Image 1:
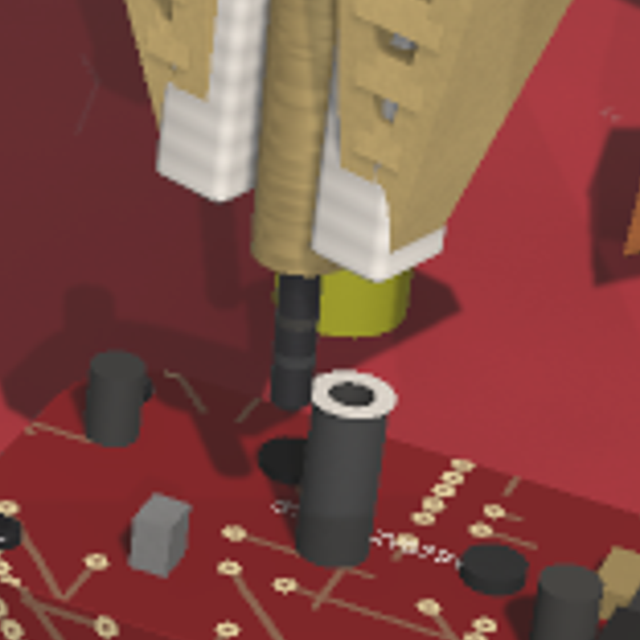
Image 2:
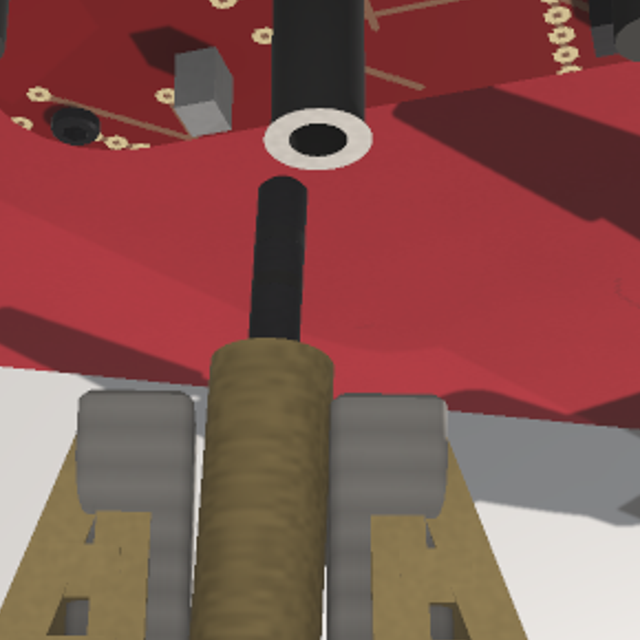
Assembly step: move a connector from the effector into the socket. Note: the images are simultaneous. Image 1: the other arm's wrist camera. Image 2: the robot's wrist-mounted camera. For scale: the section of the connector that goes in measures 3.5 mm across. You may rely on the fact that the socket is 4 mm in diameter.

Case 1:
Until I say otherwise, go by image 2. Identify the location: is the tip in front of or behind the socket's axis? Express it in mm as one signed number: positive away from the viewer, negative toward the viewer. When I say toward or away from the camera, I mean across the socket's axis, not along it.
5.3

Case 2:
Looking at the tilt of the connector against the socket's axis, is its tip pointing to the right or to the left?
Right

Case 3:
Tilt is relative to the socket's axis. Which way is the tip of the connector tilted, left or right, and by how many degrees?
Right, 3 degrees

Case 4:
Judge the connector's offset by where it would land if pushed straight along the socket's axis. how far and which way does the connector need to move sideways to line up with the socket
2.4 mm right

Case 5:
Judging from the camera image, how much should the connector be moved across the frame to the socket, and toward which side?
2.4 mm toward the right
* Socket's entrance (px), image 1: (352,394)
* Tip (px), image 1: (290,403)
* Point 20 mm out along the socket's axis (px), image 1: (380,181)
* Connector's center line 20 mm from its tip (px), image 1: (308,184)
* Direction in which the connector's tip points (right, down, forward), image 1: [-0.07, 0.91, 0.40]
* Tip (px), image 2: (283,184)
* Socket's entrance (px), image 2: (318,139)
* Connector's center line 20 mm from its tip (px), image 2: (267,448)
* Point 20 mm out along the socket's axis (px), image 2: (317,413)
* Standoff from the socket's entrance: 0.2 mm
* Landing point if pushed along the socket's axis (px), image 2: (283,182)
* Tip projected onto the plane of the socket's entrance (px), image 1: (289,406)

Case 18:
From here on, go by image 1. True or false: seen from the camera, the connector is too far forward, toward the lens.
True

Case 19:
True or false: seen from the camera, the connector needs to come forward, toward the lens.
False
